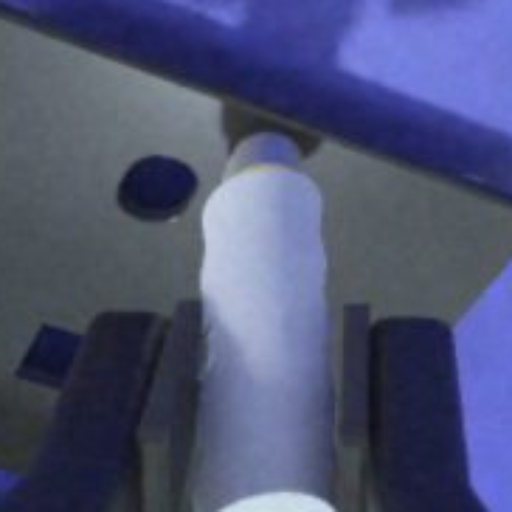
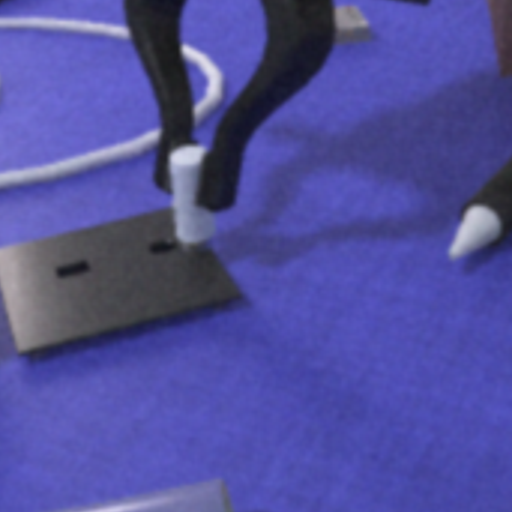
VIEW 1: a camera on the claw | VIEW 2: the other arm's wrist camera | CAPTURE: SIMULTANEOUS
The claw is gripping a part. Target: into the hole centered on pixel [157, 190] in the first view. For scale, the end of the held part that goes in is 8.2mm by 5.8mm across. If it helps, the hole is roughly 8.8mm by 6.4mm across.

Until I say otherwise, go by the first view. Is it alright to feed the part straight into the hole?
No. Tilt the part's rear end 7° left, pivoting on its tip. Roll it 2° clockwise, as seen from its rear end. Shift the part 8.6 mm left and 6.7 mm away from the camera. Then slide it straight in.
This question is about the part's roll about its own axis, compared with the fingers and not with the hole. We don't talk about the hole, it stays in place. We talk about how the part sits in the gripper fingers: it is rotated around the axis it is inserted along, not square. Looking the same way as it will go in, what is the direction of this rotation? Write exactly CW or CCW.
CW
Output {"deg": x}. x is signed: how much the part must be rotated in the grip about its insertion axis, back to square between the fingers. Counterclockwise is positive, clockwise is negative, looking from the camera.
{"deg": 23}
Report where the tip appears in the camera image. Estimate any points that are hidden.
(261, 163)
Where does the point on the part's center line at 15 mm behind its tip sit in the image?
(264, 313)
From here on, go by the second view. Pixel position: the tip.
(197, 246)
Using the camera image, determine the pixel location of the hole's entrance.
(162, 246)
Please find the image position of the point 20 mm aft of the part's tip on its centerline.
(192, 190)
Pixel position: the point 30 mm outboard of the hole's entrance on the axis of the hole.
(149, 156)
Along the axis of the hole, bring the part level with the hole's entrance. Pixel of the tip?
(197, 250)
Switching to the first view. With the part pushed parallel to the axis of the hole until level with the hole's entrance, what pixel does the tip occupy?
(262, 152)
